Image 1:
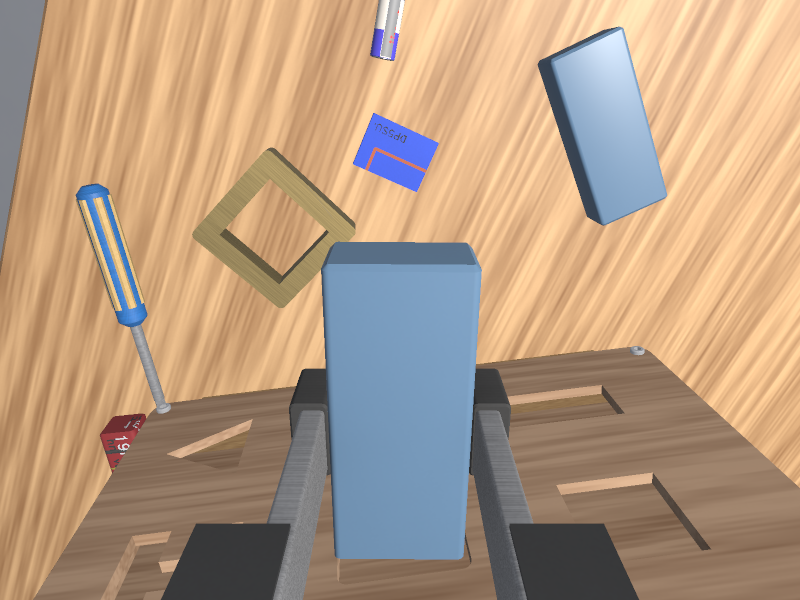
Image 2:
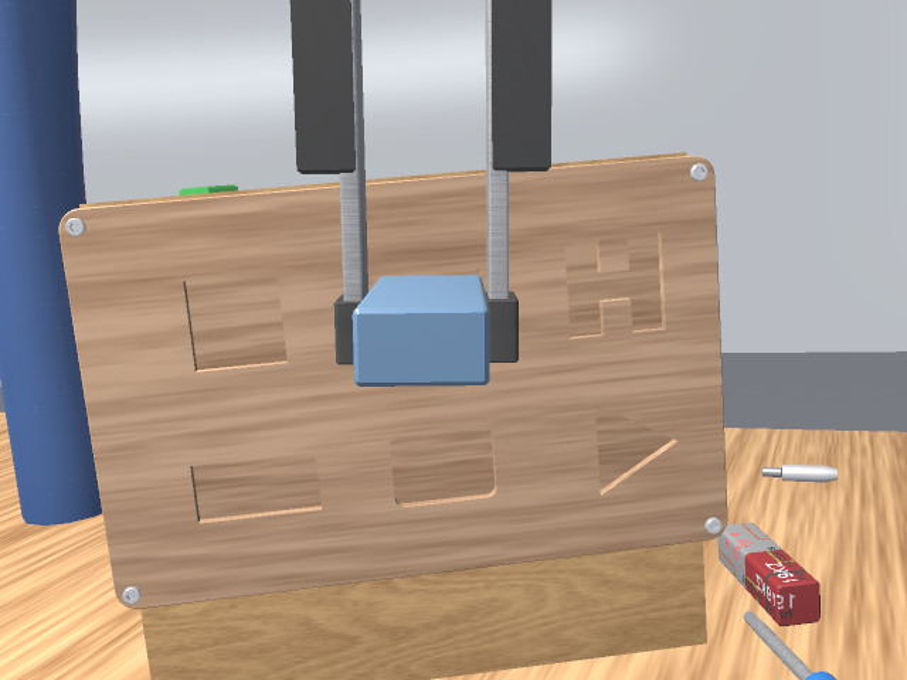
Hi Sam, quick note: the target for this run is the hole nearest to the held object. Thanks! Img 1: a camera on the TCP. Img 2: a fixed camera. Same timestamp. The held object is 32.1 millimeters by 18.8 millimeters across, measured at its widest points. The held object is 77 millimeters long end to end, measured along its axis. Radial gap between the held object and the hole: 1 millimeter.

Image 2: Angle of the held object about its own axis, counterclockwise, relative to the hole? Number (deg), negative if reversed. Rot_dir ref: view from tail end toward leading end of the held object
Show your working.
Across its leading end, its midline runs from (384, 305) to (478, 304)
Matched to the hole, that would run from (384, 308) to (478, 301)
So it's rolled about 4° clockwise
So: -4
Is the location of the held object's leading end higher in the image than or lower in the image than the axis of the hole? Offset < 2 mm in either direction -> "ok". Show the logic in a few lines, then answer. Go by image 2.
Leading end at (431, 305), hole at (428, 304)
Gap along the axis ≈ 3.7 mm
Pushed straight in, it lands at (430, 303)
Its miss has a component of 0.5 px toward the top of the picture
Scale that way ≈ 3.12 px/mm
Offset = 0.5 / 3.12 = 0.2 mm
So: ok
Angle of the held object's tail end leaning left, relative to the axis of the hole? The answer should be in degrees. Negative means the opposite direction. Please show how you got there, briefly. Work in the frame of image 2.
Leading end at (431, 305)
50 mm back along its center line: (425, 330)
If it were straight, that would be at (445, 328)
The difference has a component of 19.6 px left
At about 3.81 px/mm, that's 19.6 / 3.81 = 5.1 mm
Its tail end leans asin(5.1 / 50) = 6° that way, so its leading end points right
So: 6
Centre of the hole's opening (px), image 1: (402, 543)
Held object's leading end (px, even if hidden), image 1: (399, 533)
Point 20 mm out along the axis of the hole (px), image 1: (394, 483)
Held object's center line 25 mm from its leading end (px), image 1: (399, 454)
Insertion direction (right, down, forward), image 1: [0.10, 0.92, 0.37]
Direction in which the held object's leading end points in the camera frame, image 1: [-0.01, 0.93, 0.36]
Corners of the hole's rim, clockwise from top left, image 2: (372, 276), (479, 266), (484, 331), (378, 341)
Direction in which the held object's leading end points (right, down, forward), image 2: [0.01, -0.17, 0.99]
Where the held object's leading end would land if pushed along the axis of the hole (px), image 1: (400, 544)
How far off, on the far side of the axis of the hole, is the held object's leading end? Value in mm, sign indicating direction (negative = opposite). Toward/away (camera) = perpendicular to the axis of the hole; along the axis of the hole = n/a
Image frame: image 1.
-0.1
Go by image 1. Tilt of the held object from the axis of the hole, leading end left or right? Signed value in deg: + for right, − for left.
-6
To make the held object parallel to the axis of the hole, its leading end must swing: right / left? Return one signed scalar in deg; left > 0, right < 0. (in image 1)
-6
